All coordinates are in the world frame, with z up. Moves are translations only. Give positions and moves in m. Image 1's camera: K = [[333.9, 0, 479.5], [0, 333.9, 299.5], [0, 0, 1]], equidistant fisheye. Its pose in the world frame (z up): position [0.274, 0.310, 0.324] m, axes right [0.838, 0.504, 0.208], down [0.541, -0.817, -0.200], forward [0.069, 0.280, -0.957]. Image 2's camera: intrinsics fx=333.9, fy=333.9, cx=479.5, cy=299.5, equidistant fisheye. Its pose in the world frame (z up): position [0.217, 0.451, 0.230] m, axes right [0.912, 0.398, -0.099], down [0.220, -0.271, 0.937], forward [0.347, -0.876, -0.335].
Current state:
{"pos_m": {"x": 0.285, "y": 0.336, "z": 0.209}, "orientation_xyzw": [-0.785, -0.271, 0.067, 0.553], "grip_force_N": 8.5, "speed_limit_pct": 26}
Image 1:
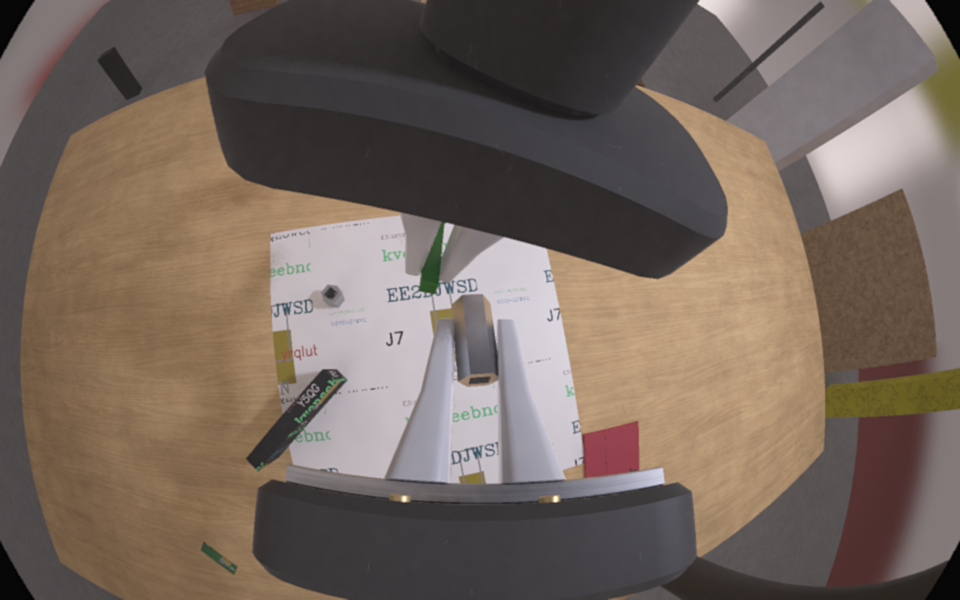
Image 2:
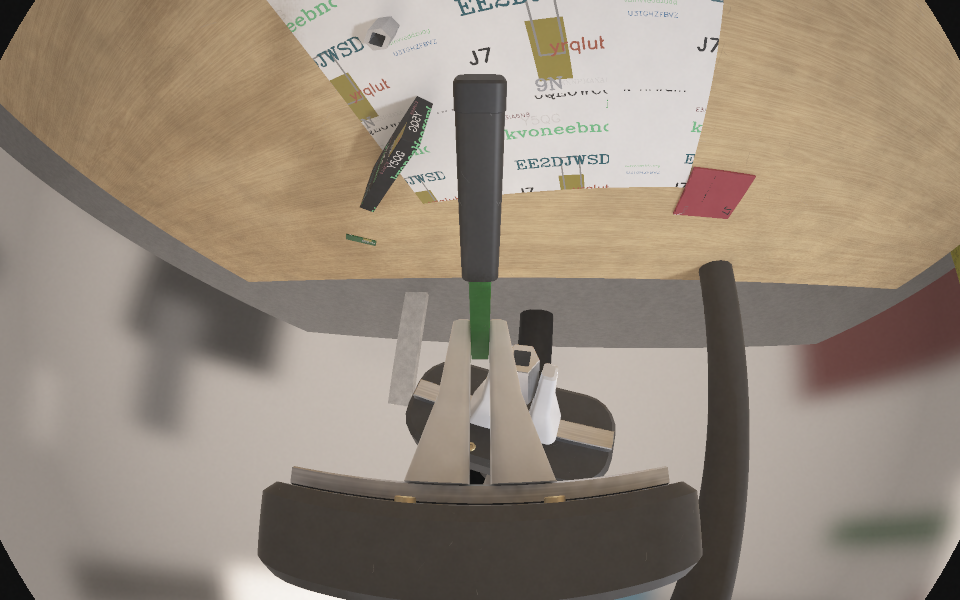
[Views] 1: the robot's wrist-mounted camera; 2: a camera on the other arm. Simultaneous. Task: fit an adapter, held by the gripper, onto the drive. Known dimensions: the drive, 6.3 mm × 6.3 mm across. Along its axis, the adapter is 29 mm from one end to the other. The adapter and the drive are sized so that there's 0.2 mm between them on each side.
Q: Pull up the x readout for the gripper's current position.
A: 0.285 m

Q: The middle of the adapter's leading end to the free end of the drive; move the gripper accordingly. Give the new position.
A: {"x": 0.269, "y": 0.332, "z": 0.209}
